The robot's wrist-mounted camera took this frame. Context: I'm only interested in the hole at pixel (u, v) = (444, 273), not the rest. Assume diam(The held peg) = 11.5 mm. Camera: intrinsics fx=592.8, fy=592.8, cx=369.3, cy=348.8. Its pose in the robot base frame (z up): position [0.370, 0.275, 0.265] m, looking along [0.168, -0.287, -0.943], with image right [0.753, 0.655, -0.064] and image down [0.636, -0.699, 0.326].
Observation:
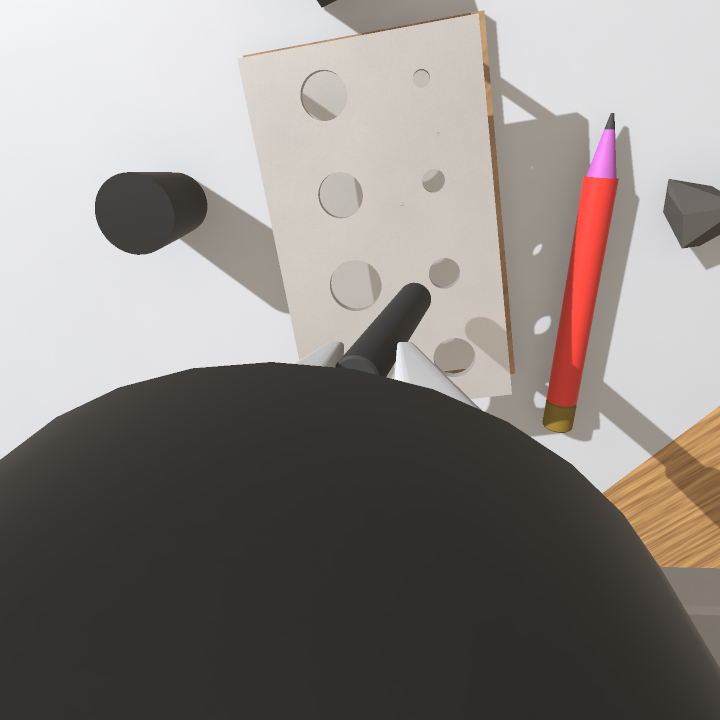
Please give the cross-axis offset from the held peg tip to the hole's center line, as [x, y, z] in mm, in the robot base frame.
[5.5, 10.6, 0.0]

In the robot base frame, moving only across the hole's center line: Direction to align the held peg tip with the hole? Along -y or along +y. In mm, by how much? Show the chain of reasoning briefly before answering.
Move right ≈ 11.1 mm, along [0.75, 0.66, 0.00]
Move down in the image ≈ -4.4 mm, along [0.66, -0.75, 0.00]
y: 11.1 × 0.66 + -4.4 × -0.75 = 10.6 mm
=> +y, 10.6 mm

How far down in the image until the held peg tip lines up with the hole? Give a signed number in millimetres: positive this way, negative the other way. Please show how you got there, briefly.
Leading end at [415, 298], hole at [444, 273]
Gap along the axis ≈ 22.0 mm
Pushed straight in, it lands at [414, 284]
Its miss has a component of 11.3 px down in the image
Scale that way ≈ 2.59 px/mm
Offset = 11.3 / 2.59 = 4.4 mm
=> -4.4

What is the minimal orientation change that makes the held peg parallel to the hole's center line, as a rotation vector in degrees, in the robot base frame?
[-7, 8, 0]

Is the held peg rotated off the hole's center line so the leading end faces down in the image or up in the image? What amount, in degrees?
0°

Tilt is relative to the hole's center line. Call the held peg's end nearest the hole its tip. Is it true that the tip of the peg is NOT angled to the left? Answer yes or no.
yes

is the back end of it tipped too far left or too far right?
left
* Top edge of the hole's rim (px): [445, 258]
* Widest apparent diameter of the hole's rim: 31 px
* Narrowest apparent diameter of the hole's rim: 30 px
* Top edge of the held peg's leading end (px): [415, 284]
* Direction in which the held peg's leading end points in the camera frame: [0.25, -0.32, 0.91]
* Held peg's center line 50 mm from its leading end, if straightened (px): [416, 344]
